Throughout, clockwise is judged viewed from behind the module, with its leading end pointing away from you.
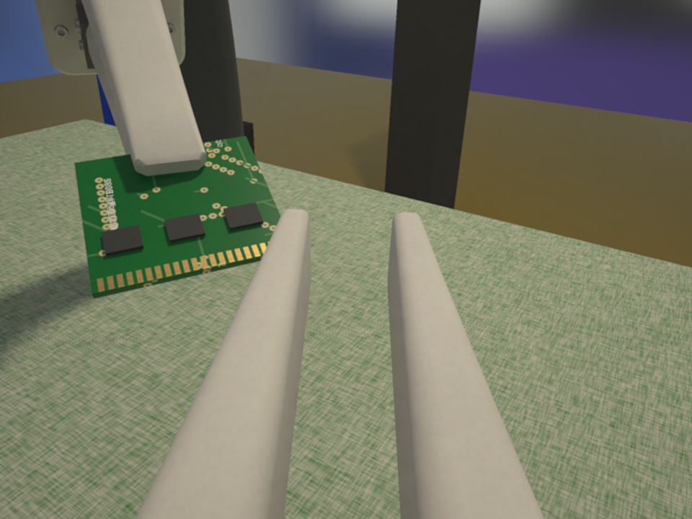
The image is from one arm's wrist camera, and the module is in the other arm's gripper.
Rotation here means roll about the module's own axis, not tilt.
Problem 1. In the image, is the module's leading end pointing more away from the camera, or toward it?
Toward
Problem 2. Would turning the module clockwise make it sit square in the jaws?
No
